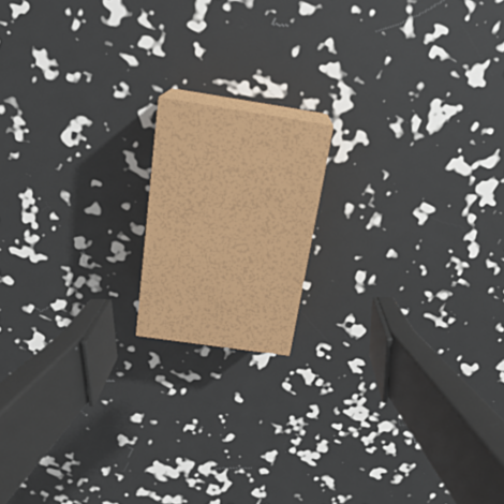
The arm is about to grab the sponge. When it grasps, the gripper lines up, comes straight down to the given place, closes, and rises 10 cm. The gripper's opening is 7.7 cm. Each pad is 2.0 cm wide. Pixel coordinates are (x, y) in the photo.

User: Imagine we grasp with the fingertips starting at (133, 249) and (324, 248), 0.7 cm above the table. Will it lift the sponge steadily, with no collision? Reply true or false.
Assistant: true
